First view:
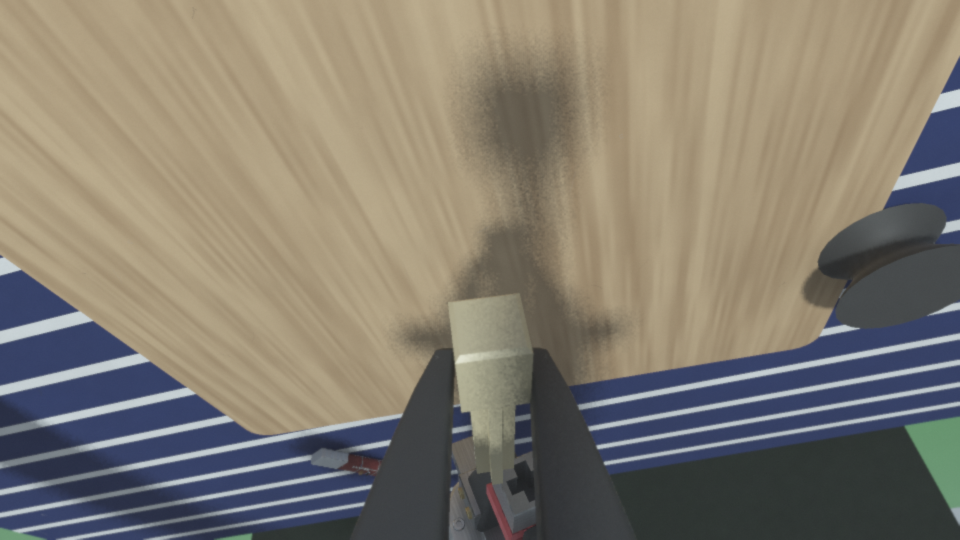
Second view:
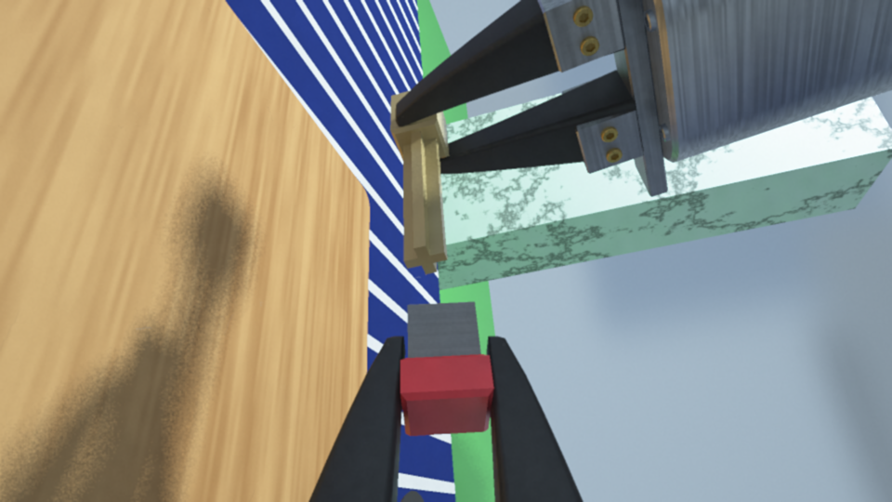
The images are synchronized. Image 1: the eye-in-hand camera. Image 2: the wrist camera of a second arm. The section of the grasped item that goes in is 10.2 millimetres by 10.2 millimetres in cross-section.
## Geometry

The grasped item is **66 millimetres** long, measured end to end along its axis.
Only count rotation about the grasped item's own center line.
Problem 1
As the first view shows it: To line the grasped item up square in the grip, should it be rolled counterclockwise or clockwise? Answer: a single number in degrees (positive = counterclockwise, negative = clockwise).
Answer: -8
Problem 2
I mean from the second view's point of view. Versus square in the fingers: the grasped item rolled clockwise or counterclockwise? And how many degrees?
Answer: 8° clockwise
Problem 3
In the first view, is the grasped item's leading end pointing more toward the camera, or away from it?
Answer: away
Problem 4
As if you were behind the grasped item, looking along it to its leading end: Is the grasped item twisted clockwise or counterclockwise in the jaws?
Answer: counterclockwise
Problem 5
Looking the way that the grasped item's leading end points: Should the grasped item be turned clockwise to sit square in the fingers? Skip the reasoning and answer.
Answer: yes
